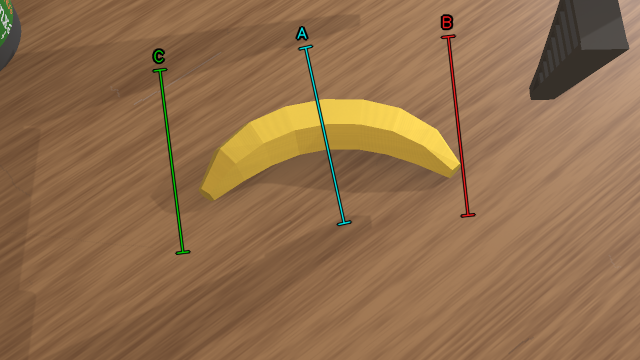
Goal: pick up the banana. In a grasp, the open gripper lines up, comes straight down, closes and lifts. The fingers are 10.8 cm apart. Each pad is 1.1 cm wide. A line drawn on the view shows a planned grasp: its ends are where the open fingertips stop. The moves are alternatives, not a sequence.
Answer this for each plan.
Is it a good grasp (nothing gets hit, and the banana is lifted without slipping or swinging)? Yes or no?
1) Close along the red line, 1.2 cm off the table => No
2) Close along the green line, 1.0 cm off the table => No
